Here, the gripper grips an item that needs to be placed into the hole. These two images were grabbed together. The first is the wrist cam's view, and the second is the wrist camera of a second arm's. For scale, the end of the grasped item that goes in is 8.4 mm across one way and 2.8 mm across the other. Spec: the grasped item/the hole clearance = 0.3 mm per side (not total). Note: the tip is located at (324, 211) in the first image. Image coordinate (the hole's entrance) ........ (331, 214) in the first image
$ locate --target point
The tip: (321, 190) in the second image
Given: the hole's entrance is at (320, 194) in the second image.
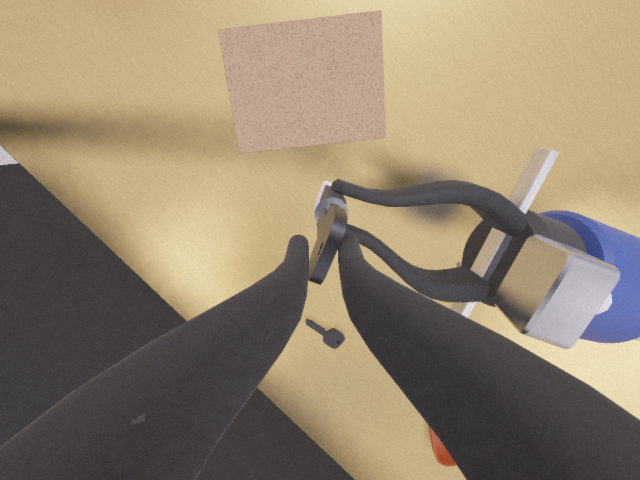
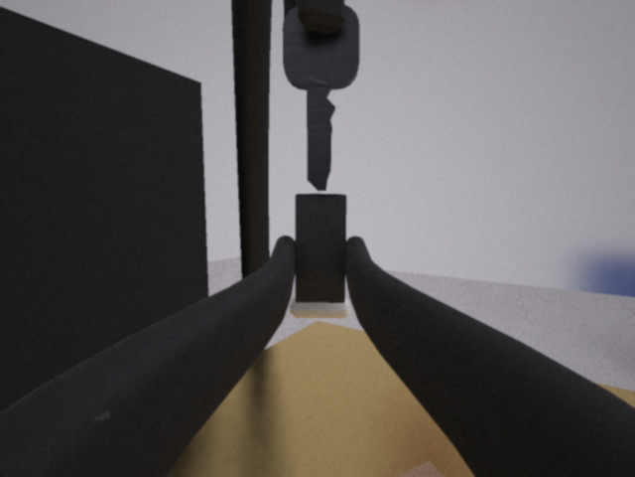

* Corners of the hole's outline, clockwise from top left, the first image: (331, 203), (338, 205), (331, 225), (324, 222)
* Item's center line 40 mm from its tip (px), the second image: (321, 49)
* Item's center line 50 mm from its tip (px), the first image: (327, 254)
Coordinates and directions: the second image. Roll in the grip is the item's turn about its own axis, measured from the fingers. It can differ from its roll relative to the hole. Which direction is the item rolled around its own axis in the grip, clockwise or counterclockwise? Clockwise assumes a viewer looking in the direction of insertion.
Clockwise
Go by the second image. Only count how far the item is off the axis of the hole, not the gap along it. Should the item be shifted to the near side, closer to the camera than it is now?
Yes
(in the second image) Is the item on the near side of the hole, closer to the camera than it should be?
No
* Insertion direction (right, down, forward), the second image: [-0.01, 1.00, 0.10]
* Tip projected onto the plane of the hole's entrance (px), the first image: (324, 210)
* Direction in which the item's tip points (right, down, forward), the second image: [0.01, 1.00, 0.09]
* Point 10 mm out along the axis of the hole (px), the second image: (321, 159)
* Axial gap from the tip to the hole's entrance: 1 mm
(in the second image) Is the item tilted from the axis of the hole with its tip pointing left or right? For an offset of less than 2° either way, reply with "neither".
neither
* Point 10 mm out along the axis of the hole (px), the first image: (332, 220)
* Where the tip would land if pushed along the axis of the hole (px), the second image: (321, 195)
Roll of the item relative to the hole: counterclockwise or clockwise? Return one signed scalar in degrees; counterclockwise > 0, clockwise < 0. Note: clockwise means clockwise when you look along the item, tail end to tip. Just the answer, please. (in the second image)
-2
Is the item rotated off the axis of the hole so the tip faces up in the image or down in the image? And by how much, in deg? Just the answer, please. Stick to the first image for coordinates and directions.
Up, 1°
